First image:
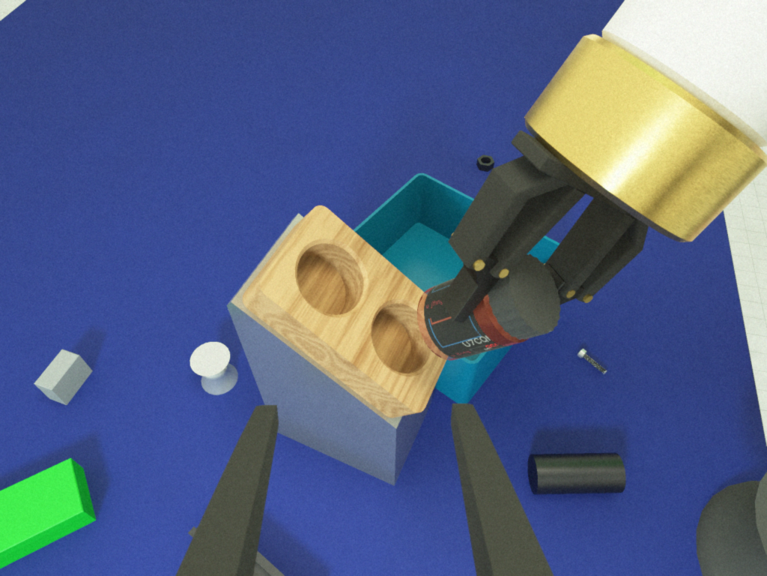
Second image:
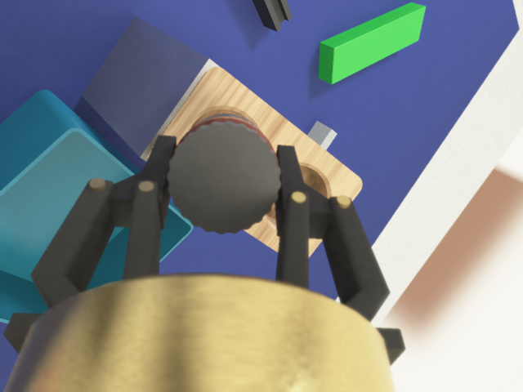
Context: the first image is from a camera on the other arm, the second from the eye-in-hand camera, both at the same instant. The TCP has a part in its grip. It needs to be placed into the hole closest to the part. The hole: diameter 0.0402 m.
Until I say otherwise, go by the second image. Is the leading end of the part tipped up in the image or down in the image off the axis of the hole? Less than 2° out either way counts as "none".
none
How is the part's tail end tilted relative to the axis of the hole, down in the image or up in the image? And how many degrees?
0°
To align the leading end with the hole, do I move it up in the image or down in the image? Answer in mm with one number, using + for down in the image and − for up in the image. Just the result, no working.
0.3
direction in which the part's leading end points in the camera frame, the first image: [-0.64, 0.28, 0.72]
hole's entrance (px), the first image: (404, 336)
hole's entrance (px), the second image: (223, 146)
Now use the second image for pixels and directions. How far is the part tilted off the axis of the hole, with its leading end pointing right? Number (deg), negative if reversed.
7
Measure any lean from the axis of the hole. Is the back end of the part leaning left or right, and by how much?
Left, 7°
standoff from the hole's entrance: 31.1 mm
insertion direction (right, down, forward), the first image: [-0.54, 0.29, 0.79]
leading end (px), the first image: (442, 323)
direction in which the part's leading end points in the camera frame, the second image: [-0.07, -0.25, 0.97]
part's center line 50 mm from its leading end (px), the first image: (520, 297)
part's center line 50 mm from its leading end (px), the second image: (224, 175)
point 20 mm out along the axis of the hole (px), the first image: (426, 328)
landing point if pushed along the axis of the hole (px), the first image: (407, 337)
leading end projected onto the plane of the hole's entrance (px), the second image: (219, 146)
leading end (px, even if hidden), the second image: (226, 154)
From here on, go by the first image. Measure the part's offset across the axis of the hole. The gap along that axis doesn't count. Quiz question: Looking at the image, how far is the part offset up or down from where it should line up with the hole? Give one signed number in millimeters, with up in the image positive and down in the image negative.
-0.8 mm
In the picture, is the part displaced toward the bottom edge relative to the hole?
Yes
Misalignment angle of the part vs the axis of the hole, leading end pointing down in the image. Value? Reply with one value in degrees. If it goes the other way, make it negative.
-2
